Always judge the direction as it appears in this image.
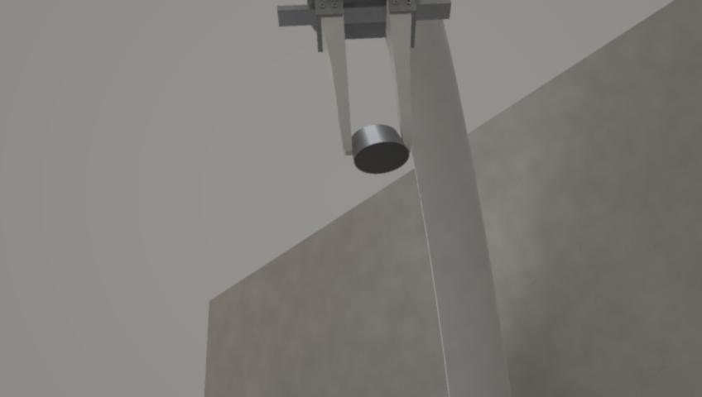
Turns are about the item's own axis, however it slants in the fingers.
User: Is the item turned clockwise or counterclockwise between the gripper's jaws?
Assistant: Counterclockwise

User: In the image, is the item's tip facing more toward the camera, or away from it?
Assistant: Toward
